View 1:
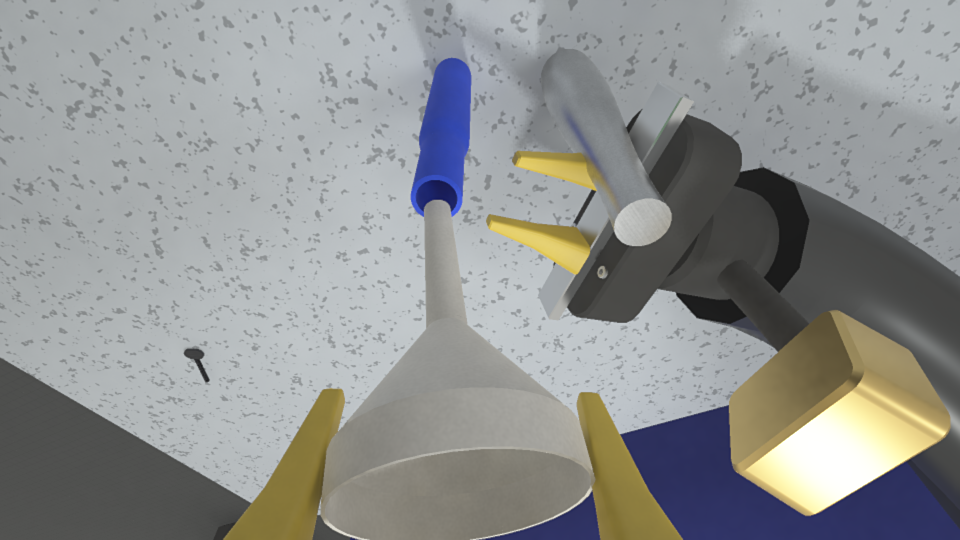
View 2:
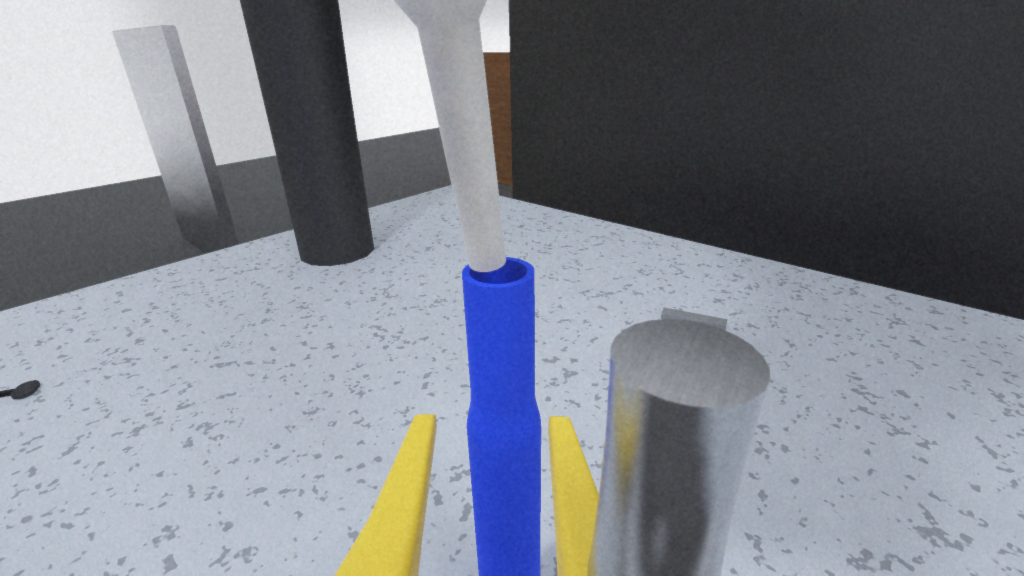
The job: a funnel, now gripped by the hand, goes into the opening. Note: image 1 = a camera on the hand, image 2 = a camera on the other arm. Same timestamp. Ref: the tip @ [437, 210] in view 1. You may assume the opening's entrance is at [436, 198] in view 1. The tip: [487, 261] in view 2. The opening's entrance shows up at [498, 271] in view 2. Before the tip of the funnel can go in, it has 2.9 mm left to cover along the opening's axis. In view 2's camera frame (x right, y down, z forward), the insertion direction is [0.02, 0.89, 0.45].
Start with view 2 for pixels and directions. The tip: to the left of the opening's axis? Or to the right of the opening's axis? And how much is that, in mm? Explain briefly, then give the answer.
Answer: Tip at [487, 261], opening at [498, 271]
Gap along the axis ≈ 2.9 mm
Pushed straight in, it lands at [488, 273]
Its miss has a component of 10.3 px left
Scale that way ≈ 4.41 px/mm
Offset = 10.3 / 4.41 = 2.3 mm
Answer: Left, 2.3 mm

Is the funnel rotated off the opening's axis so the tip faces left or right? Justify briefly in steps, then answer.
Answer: Tip at [487, 261]
30 mm back along its center line: [465, 127]
If it were straight, that would be at [480, 121]
The difference has a component of 15.1 px left
At about 5.22 px/mm, that's 15.1 / 5.22 = 2.9 mm
Its rear end leans asin(2.9 / 30) = 6° that way, so its tip points right
Answer: Right

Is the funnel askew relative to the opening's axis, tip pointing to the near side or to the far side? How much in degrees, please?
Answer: Far side, 8 deg

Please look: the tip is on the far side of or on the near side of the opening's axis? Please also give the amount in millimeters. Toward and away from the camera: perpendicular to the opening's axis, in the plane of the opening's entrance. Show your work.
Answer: View 2: tip at [487, 261], opening at [498, 271]
View 1: tip at [437, 210], opening at [436, 198]
Let g be the gap along the axis, d the offset away from view 2's camera, and s the offset to the right in view 2
s ≈ -2.3 mm
In view 2 it looks 2.2 mm out along the axis: 0.91 g + 0.42 d = 2.2
In view 1 it looks 0.7 mm across the axis (right is positive): -0.99 d + 0.14 s = 0.7
Solving: g = 2.9 mm, d = -1.0 mm
Answer: Near side, 1.0 mm
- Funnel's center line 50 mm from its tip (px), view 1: [448, 339]
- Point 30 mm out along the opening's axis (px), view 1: [429, 254]
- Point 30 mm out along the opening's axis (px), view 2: [493, 135]
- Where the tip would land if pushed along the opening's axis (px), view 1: [437, 205]

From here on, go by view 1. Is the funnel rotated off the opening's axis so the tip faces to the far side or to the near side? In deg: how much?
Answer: Near side, 7 deg

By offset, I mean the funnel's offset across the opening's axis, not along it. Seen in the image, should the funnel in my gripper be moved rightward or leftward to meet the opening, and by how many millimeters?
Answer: Leftward, 0.7 mm

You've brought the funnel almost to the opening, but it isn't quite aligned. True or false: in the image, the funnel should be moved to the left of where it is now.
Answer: True
